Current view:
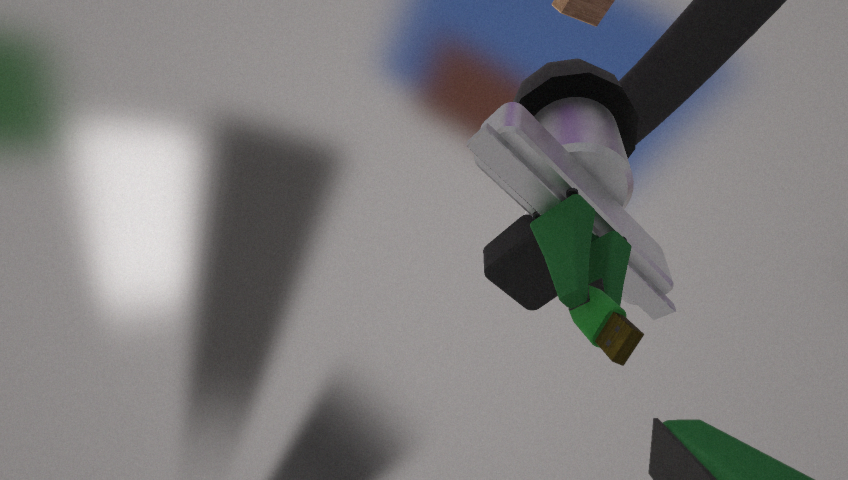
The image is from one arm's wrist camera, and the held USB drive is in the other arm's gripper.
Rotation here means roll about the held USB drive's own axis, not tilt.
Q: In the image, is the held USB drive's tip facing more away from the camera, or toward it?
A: toward

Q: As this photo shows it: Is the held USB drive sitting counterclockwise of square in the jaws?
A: yes

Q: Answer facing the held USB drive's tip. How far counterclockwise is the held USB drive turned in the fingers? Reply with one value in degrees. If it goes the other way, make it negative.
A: 17

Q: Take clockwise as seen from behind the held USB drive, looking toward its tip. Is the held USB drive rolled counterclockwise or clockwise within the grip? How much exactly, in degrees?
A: clockwise, 17°

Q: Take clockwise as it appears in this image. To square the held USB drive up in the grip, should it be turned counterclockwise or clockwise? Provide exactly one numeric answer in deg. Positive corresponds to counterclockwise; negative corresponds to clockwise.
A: -17
